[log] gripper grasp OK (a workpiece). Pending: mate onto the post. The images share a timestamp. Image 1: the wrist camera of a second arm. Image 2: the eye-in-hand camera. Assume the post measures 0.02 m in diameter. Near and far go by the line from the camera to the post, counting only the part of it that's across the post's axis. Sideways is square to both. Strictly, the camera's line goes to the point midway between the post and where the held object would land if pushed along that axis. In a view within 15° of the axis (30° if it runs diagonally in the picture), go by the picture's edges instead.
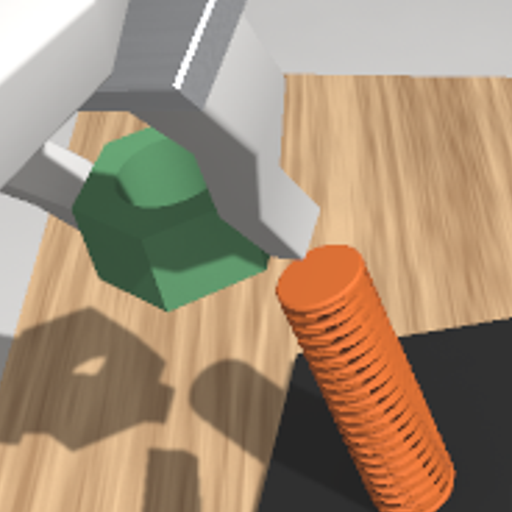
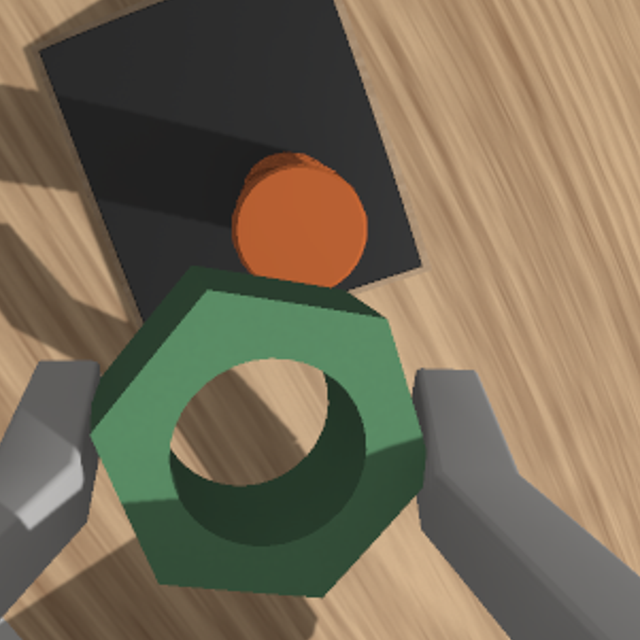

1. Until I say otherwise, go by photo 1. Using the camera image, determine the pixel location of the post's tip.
(318, 274)
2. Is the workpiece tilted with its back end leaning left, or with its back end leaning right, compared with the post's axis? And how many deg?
right, 7 degrees
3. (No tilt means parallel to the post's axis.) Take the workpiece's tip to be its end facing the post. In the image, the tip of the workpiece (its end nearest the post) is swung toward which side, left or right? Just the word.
left
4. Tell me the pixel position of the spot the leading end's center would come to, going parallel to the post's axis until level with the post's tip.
(243, 337)
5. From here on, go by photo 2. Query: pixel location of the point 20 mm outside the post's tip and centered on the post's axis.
(307, 249)
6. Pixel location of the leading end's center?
(244, 406)
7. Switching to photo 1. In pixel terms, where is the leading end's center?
(194, 240)
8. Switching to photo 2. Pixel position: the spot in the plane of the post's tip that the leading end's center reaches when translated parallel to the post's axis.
(248, 354)
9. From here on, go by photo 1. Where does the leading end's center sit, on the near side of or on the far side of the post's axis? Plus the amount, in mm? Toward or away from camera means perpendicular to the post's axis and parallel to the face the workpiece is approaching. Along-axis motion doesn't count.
near side, 6.9 mm
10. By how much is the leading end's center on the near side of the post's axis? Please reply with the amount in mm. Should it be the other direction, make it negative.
6.9
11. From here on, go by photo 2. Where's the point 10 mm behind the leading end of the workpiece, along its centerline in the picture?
(258, 433)
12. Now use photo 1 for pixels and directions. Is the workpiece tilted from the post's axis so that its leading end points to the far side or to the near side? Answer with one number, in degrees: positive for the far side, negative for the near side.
7
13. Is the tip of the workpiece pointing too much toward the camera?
No
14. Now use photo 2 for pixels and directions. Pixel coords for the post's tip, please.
(300, 230)
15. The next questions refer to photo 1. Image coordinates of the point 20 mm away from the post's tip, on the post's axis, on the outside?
(283, 197)
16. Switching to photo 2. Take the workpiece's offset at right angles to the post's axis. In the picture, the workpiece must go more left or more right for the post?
More right
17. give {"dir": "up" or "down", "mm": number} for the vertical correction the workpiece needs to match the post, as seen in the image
{"dir": "up", "mm": 18.5}
